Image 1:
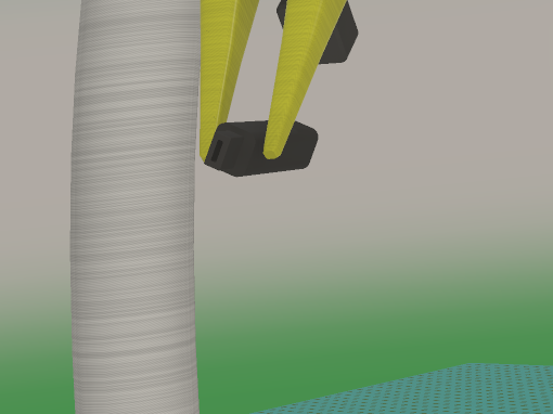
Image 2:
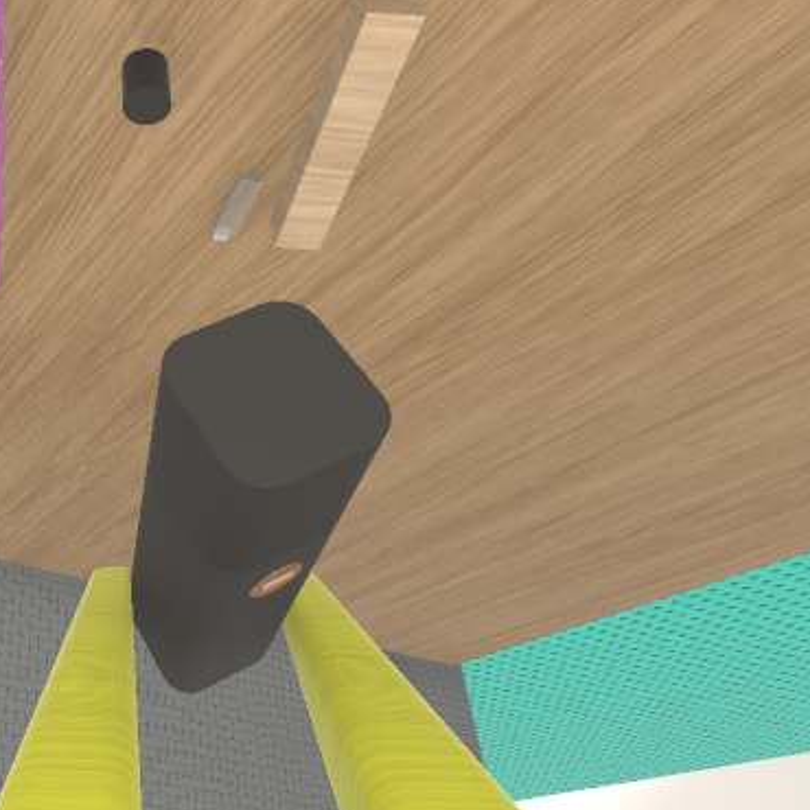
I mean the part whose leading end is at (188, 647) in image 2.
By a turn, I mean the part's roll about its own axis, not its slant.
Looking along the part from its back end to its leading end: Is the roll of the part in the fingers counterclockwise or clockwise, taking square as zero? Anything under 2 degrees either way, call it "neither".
Counterclockwise
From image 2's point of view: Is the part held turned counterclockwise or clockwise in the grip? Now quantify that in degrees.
Counterclockwise, 27 degrees
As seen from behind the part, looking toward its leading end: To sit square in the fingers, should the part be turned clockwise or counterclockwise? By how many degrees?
Clockwise, 27 degrees
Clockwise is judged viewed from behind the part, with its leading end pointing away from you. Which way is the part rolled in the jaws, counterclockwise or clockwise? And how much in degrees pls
Counterclockwise, 27 degrees
